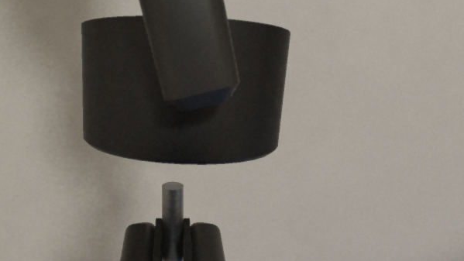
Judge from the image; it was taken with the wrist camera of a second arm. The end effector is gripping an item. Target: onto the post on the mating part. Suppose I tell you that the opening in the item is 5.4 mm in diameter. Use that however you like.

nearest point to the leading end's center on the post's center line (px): (172, 139)
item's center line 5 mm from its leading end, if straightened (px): (179, 115)
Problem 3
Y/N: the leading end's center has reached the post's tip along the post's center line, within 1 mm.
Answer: no
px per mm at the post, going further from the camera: 1.8
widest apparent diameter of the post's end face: 22 px
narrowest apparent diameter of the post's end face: 8 px
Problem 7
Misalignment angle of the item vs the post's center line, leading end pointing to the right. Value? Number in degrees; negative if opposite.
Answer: -2
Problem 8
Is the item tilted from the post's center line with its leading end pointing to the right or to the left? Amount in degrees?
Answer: left, 2°
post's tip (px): (172, 185)
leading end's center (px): (179, 139)
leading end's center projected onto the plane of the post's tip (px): (179, 185)
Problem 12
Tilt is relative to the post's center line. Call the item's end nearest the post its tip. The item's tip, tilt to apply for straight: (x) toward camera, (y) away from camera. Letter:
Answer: y
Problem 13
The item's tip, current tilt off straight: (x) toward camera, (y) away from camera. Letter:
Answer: x
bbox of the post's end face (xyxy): [161, 181, 183, 189]
